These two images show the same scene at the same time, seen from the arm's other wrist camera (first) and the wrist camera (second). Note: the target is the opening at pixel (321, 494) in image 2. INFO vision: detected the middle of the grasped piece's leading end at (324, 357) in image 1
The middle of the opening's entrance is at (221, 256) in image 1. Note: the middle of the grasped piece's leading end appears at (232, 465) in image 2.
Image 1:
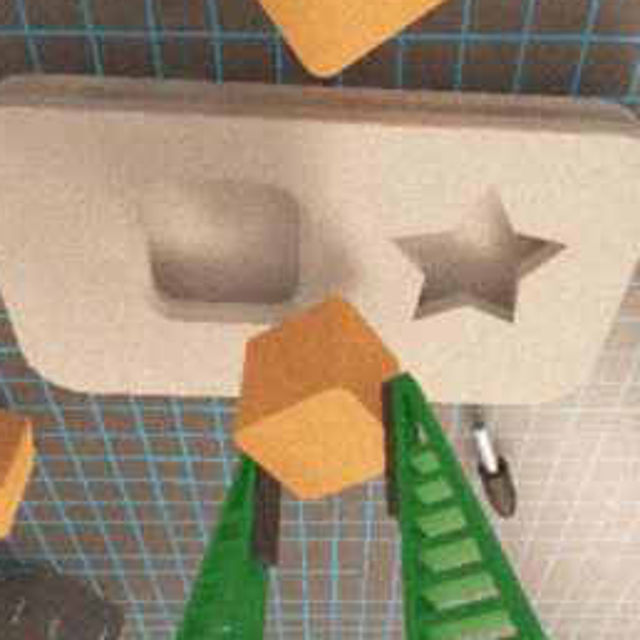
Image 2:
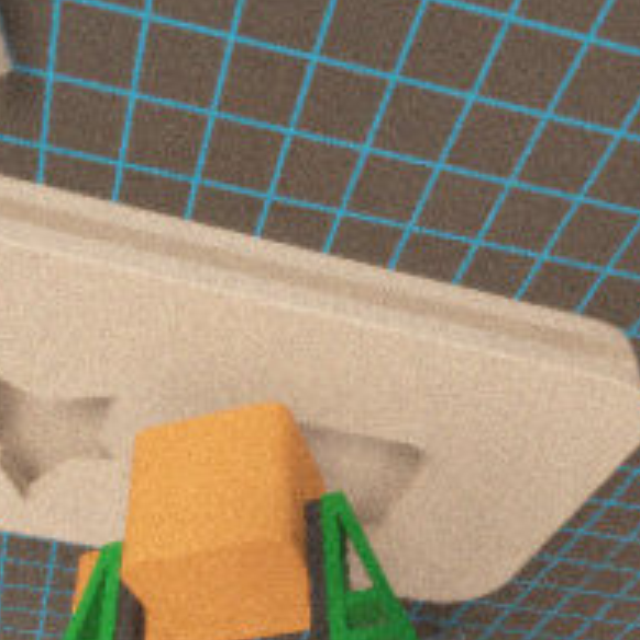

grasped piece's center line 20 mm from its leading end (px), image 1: (322, 436)
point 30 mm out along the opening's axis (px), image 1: (200, 370)
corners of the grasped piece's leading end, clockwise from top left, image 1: (239, 344), (342, 291), (406, 369), (308, 412)
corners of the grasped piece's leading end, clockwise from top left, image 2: (127, 432), (284, 396), (330, 495), (188, 522)
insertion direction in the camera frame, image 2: [0.01, -0.79, 0.61]
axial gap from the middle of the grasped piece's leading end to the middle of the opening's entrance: 10.1 mm
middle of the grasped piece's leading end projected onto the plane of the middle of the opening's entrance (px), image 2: (233, 413)
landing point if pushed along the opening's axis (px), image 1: (324, 322)
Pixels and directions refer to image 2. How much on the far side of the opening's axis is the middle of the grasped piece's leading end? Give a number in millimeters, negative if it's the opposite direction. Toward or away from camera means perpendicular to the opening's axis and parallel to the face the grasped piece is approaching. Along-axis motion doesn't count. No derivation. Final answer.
-20.8
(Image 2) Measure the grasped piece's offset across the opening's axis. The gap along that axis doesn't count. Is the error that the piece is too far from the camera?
No
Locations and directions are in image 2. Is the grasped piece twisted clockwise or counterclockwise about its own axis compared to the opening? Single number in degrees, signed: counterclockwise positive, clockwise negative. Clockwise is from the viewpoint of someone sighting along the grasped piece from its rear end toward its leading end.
36
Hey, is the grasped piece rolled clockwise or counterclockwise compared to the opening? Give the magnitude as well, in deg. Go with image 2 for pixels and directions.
counterclockwise, 36 deg
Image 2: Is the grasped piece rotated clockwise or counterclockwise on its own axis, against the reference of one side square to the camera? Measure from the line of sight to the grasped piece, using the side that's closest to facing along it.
counterclockwise
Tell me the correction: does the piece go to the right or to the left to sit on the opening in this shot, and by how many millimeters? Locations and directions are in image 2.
To the right, 13.9 millimeters
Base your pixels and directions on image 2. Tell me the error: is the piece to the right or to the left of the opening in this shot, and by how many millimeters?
To the left, 13.9 millimeters
